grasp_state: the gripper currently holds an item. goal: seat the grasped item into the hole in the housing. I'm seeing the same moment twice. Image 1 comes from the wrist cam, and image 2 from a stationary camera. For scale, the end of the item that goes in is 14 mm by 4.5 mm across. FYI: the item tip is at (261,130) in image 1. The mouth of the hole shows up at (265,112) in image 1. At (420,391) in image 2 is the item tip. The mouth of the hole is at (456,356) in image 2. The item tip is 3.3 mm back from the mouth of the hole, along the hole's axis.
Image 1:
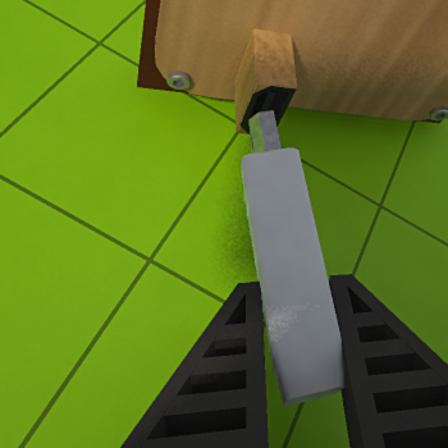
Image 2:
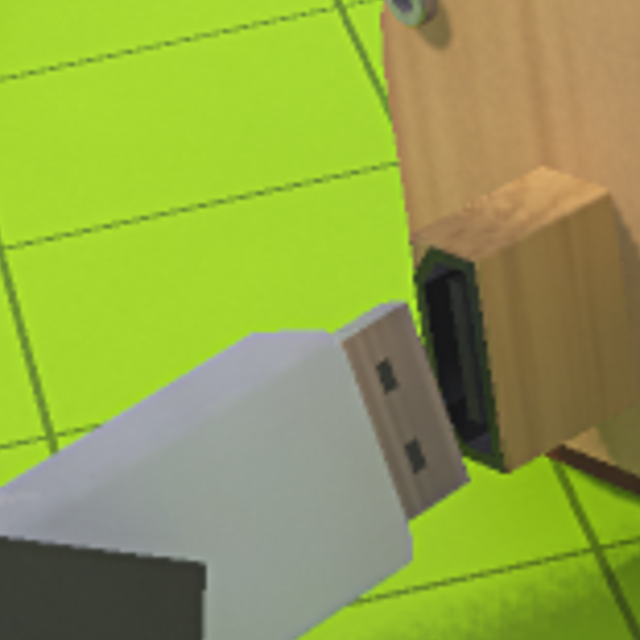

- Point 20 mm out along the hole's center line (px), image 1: (270,208)
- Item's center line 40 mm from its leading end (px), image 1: (303,348)
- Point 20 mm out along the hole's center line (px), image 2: (242,469)
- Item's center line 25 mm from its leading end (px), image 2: (177,546)
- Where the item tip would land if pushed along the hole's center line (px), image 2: (454,372)
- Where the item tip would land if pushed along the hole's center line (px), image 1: (260,116)
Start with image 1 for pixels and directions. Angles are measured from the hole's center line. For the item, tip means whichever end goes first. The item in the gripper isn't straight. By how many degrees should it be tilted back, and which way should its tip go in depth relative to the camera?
2°, tip away from the camera
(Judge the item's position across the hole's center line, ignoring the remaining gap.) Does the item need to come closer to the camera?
Yes.
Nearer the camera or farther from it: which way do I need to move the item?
Nearer the camera.
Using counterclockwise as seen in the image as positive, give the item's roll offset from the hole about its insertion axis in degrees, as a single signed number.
15
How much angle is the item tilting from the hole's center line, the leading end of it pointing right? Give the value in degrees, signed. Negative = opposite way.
-7
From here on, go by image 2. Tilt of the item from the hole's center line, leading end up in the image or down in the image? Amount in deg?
Up, 4°
